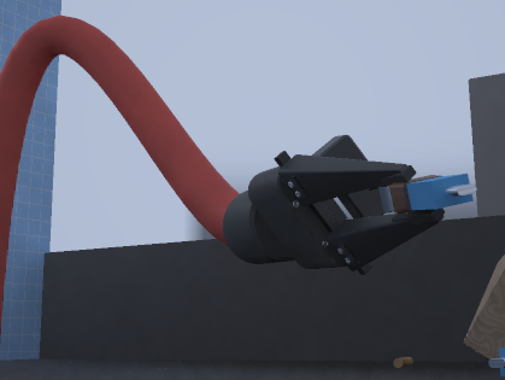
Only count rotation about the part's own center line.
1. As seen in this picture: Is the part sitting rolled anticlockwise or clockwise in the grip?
clockwise
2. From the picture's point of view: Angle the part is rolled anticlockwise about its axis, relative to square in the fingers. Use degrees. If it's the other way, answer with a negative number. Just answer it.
-27.2
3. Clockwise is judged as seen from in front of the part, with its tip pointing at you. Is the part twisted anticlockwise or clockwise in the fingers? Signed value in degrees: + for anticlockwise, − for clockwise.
-27.2
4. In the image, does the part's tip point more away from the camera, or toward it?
toward
